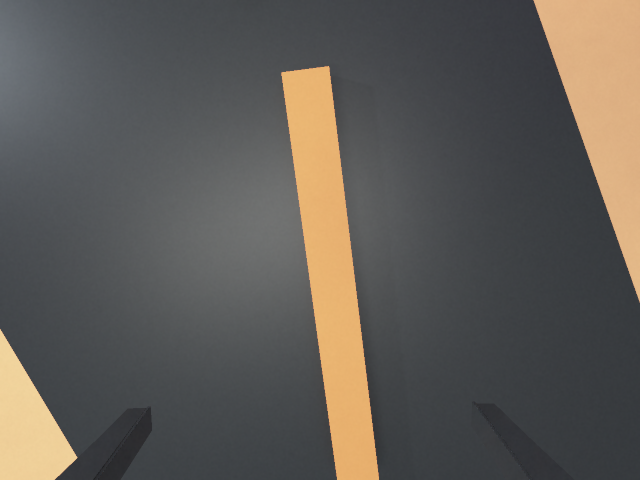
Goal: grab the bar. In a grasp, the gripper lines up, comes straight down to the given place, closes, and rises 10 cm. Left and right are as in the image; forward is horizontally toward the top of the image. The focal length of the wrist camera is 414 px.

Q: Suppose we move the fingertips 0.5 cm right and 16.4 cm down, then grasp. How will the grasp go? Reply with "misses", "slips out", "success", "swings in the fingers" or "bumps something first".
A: success

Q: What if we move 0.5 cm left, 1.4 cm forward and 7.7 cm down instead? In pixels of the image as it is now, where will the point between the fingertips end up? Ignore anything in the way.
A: (301, 291)

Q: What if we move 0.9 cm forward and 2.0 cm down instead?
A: (312, 356)
